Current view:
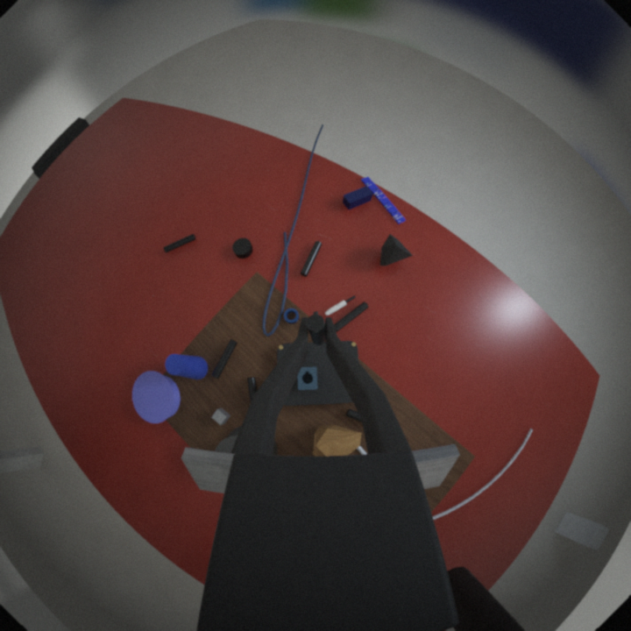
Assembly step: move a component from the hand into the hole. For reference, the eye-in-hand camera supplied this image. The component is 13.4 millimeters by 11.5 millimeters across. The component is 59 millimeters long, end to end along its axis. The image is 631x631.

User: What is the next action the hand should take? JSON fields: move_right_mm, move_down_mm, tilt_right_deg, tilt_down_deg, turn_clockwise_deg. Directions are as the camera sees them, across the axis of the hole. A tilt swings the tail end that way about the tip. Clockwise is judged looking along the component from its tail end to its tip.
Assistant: {"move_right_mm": -10.5, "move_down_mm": 32.2, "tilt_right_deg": 3, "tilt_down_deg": 0, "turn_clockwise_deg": -2}

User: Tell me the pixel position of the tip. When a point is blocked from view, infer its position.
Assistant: [318, 338]

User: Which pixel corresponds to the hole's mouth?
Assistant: [307, 378]

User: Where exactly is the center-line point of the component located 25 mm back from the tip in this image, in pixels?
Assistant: [317, 333]

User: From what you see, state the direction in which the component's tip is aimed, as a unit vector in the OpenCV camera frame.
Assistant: [0.06, 0.26, 0.96]

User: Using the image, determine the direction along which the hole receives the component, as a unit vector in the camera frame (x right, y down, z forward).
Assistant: [0.00, 0.26, 0.97]

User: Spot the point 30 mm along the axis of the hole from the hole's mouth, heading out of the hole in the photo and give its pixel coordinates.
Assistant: [307, 378]

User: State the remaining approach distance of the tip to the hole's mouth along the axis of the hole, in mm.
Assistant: Can't tell exactly from nearly end-on: roughly 75 to 106 mm. A look from the side would settle it.

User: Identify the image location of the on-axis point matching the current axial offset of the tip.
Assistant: [305, 377]

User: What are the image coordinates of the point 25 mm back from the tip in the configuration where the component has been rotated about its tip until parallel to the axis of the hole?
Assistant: [319, 333]

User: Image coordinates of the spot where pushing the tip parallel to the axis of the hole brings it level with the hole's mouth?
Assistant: [316, 350]
